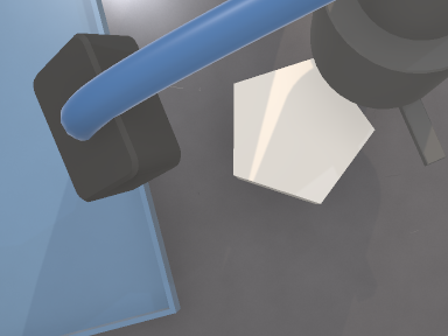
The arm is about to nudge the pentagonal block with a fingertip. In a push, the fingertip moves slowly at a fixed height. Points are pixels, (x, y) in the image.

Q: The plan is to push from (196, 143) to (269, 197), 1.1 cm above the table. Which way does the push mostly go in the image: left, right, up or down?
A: right

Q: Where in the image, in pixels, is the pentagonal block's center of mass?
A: (296, 134)

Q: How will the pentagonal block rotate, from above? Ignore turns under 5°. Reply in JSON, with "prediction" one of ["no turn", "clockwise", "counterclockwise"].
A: {"prediction": "counterclockwise"}
